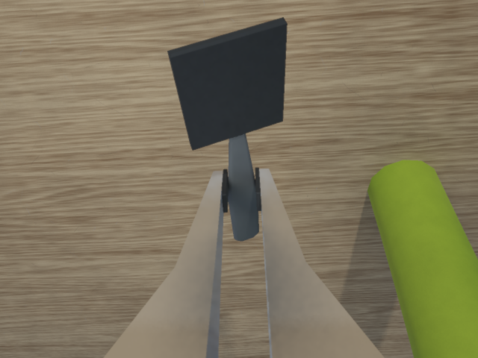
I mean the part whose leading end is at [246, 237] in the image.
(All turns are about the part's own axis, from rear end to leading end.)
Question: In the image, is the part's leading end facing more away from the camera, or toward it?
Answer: Away

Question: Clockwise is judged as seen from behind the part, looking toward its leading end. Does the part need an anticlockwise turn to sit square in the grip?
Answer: No

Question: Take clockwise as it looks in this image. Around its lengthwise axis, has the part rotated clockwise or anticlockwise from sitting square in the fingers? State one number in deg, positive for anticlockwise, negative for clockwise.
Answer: 18

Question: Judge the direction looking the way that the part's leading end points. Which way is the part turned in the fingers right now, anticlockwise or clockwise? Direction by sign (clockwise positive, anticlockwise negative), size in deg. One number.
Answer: -18

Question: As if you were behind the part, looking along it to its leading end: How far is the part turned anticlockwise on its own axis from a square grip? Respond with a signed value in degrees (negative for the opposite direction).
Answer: 18
